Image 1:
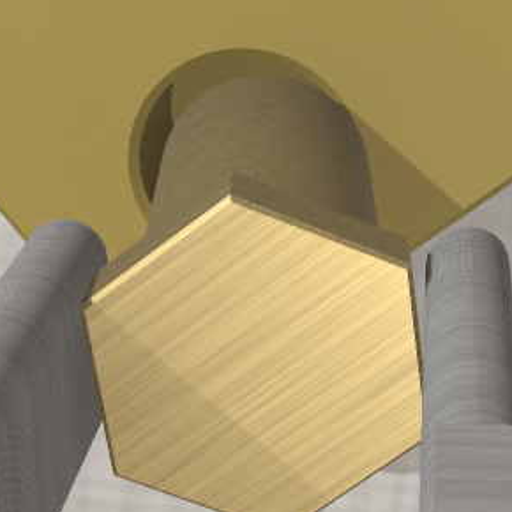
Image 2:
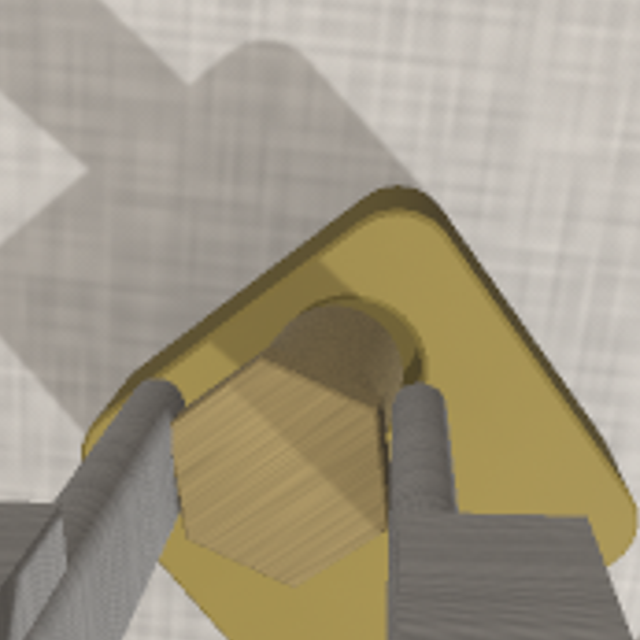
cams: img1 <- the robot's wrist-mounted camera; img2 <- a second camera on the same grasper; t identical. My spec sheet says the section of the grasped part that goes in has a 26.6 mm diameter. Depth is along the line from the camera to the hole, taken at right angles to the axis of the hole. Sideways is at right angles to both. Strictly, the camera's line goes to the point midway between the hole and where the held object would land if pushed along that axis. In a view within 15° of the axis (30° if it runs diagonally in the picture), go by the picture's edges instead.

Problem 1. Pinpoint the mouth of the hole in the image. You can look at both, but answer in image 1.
(245, 165)
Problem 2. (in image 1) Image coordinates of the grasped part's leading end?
(265, 171)
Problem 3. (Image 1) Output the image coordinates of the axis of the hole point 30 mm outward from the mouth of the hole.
(216, 240)
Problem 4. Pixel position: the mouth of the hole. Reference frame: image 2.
(350, 370)
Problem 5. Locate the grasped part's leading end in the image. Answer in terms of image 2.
(336, 369)
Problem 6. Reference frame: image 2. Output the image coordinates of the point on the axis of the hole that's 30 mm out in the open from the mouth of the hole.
(343, 420)
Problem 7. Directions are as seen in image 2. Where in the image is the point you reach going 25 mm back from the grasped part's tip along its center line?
(316, 406)
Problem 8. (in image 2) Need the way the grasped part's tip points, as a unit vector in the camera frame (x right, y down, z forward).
[0.15, -0.34, 0.93]
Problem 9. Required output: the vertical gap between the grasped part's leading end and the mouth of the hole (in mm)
1.2
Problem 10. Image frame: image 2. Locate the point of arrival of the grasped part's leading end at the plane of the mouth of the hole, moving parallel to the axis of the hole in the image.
(337, 368)
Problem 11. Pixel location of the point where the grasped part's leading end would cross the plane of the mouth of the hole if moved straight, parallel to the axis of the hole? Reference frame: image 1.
(266, 169)
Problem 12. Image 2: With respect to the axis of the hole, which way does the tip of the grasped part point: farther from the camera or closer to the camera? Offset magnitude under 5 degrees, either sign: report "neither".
neither
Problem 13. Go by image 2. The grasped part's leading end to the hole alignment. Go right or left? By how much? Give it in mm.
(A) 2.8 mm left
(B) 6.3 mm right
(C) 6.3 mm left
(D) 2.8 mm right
D
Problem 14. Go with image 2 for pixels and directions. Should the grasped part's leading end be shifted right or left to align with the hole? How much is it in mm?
2.8 mm right
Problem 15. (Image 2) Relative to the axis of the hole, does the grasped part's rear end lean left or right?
Left
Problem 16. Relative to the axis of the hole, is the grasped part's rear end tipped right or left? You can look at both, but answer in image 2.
Left
